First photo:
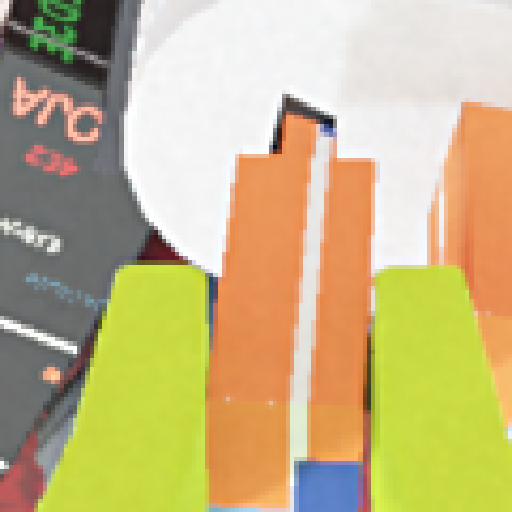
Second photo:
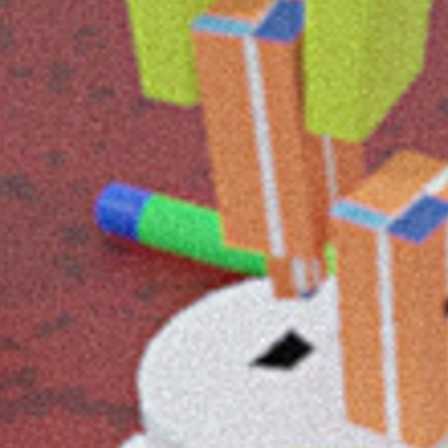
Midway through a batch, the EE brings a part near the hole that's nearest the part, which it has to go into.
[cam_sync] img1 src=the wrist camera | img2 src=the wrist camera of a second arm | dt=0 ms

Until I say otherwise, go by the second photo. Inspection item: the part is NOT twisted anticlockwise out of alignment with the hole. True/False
False
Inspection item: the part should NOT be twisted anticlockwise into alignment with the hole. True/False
True
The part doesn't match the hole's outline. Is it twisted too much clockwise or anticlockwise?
anticlockwise
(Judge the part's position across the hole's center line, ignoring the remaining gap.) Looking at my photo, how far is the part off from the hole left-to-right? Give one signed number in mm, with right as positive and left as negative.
+2.5 mm
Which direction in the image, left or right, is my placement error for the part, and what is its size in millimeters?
Right, 2.5 mm
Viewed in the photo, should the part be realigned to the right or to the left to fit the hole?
Left
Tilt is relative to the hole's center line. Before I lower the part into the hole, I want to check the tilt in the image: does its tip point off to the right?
Yes
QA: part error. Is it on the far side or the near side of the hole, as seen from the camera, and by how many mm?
Far side, 2.9 mm
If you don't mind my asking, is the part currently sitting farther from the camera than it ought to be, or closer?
farther
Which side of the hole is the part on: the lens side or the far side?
the far side
